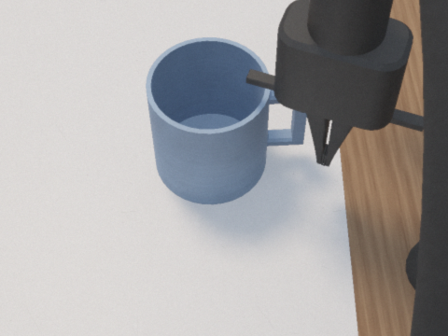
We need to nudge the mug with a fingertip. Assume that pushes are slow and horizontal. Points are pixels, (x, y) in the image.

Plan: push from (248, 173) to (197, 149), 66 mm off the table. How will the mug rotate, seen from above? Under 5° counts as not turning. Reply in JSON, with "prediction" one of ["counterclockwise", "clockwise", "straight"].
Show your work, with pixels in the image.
In the image, it goes mostly left.
The center of mass is at (217, 128). Projected to the push's height, it's at (217, 105).
The push's line passes below the center of mass.
Pushing left, below the center of mass, turns it clockwise.
Answer: {"prediction": "clockwise"}
